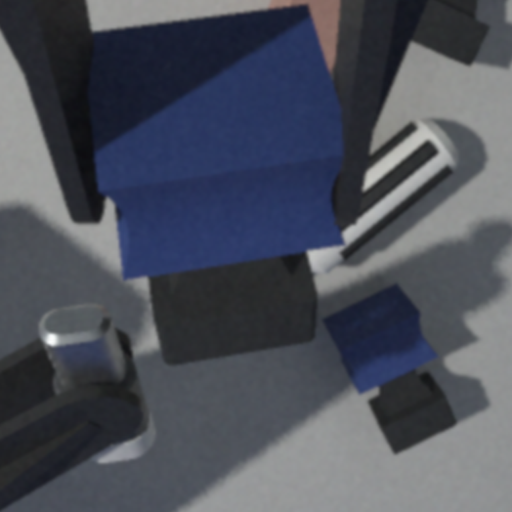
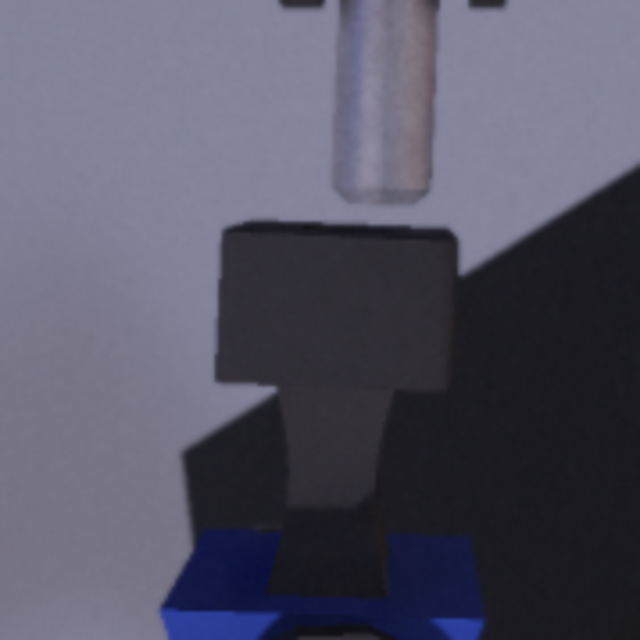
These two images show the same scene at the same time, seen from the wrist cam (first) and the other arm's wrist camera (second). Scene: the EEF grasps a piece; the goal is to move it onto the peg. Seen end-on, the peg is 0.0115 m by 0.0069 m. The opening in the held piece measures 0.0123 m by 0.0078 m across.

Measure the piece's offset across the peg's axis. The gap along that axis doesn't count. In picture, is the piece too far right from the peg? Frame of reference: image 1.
Yes
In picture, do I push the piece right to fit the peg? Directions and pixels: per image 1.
No
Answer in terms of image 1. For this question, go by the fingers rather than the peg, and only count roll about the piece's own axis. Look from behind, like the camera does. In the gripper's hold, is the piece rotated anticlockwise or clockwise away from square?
It's rotated anticlockwise by 10 degrees.
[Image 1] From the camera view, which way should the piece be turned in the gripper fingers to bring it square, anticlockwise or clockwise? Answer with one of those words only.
clockwise
